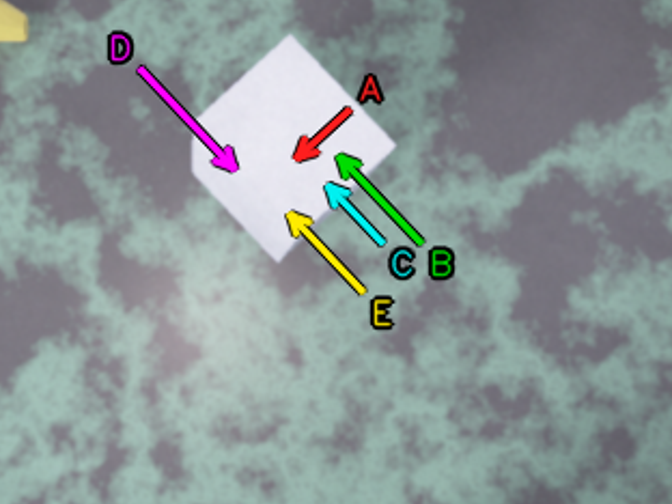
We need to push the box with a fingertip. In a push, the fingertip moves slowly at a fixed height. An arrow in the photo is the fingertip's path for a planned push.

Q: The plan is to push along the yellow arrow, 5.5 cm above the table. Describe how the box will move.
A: It slides, and turns clockwise by about 10° (seen from above).
